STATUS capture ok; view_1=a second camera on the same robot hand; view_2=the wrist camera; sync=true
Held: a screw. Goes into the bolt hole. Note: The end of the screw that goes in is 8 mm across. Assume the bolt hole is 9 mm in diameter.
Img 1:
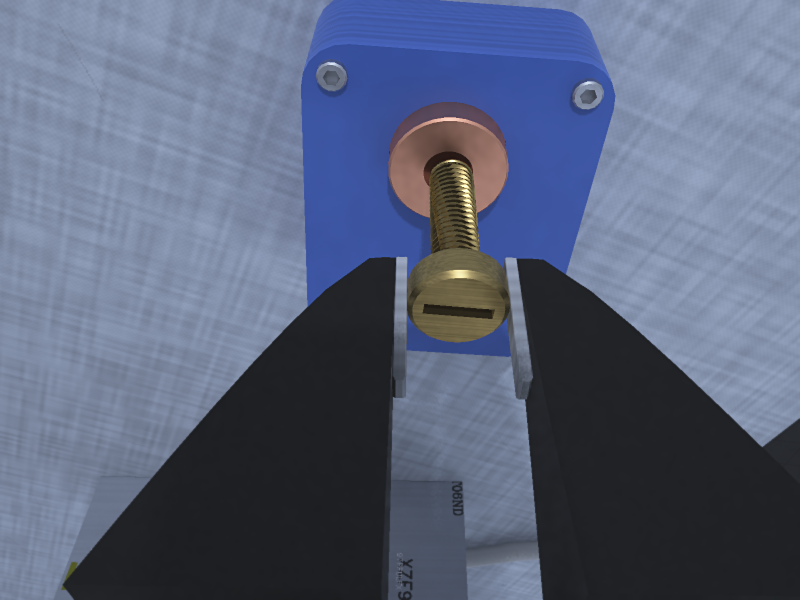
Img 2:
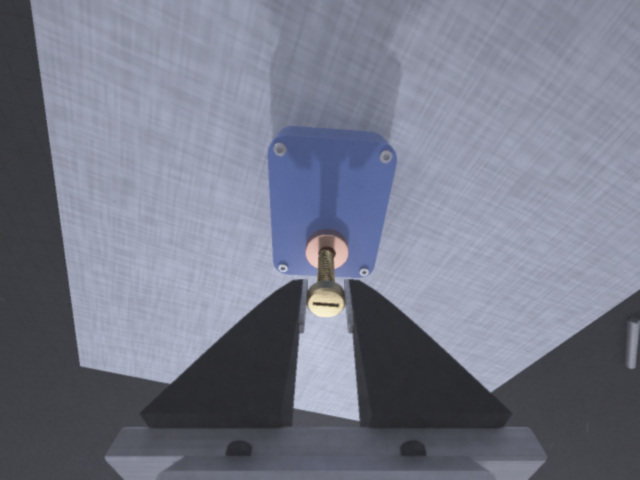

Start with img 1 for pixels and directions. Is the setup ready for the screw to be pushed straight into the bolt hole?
No. Swing the screw's back end 3 deg to the near side, pivoting on its tip. Move the screw 0.5 mm left. Then push it straight in.
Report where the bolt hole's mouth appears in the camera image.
(448, 173)
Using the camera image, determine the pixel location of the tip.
(451, 176)
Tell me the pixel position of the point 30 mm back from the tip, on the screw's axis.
(457, 294)
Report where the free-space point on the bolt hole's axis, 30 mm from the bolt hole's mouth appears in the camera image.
(452, 282)
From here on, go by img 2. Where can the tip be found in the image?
(326, 256)
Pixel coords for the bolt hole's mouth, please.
(326, 253)
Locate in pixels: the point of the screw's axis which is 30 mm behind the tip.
(326, 298)
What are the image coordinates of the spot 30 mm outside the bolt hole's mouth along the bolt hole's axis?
(327, 296)
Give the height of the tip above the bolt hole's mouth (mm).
1.8 mm
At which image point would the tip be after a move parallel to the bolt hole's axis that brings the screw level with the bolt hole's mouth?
(326, 254)
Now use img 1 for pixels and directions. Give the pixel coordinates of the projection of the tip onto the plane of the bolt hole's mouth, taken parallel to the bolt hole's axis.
(451, 171)
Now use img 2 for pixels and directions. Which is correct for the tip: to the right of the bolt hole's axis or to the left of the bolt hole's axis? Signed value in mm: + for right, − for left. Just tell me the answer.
-0.5
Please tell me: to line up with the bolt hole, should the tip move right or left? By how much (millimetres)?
Right, 0.5 mm
